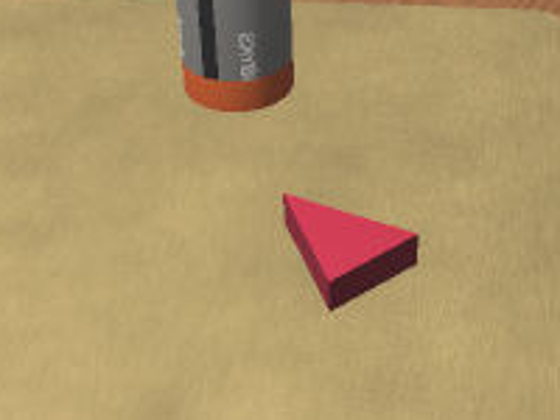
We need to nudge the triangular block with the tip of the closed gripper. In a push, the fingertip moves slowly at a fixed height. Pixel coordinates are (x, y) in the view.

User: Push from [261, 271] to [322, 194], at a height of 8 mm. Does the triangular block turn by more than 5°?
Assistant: Yes
